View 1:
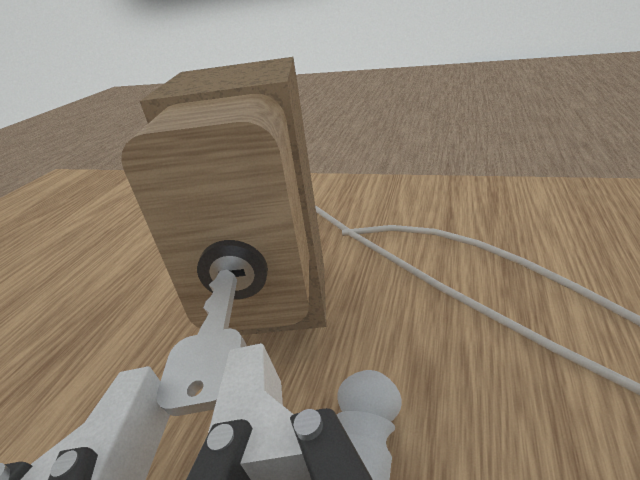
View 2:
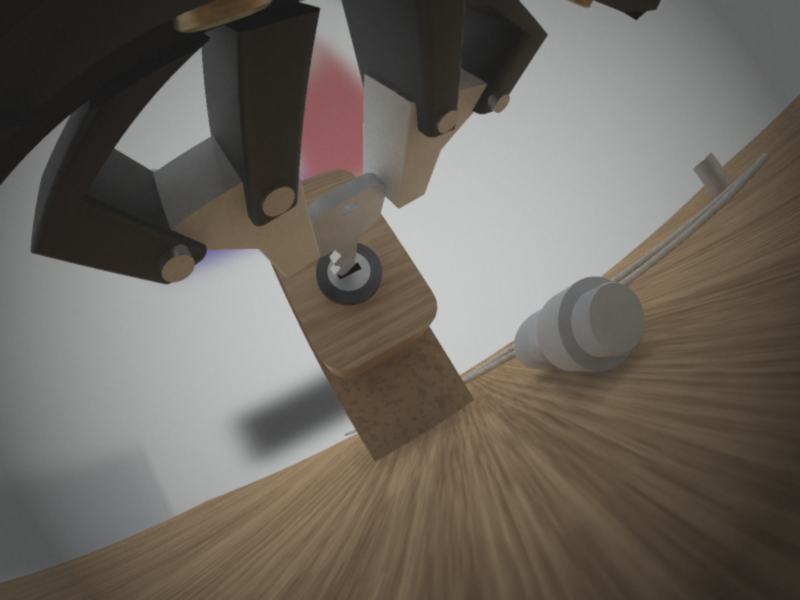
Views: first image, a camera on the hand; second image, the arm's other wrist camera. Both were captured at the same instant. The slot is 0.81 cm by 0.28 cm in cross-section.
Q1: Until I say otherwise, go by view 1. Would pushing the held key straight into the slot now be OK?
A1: No. Swing the held key's back end 3 degrees left and 4 degrees toward the camera, pivoting on its tip. Twist it 8 degrees clockwise, as seen from its back end. Shift the held key 2.1 mm right. Then slide it straight in.

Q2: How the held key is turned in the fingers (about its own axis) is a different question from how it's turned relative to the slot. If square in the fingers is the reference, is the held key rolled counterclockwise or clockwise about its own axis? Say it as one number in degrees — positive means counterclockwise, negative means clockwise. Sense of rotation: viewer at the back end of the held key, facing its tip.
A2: 0
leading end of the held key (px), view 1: (225, 273)
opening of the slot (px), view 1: (232, 273)
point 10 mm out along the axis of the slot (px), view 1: (226, 295)
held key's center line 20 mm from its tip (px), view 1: (213, 324)
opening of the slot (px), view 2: (348, 270)
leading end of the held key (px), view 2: (342, 271)
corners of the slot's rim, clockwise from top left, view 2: (335, 272), (358, 262), (362, 268), (339, 279)
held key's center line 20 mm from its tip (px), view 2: (342, 244)
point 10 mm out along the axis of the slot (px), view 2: (348, 256)
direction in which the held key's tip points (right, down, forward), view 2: [-0.18, 0.26, 0.95]
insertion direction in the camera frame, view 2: [-0.13, 0.33, 0.93]
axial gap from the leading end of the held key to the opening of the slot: 0.3 mm
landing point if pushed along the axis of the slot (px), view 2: (342, 271)
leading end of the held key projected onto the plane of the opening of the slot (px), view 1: (225, 272)

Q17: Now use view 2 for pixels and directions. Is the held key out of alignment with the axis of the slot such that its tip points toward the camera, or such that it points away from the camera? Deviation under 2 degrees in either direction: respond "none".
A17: away

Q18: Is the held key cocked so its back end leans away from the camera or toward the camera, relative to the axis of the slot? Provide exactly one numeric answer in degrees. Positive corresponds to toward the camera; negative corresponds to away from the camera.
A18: 4
